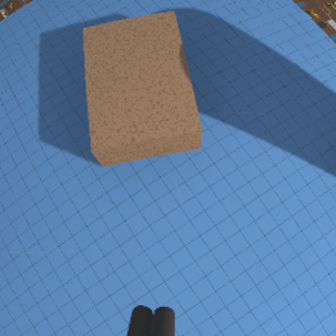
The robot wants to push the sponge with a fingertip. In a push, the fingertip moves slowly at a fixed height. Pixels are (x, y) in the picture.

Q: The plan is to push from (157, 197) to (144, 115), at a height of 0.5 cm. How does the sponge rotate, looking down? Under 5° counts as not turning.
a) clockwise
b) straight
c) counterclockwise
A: b
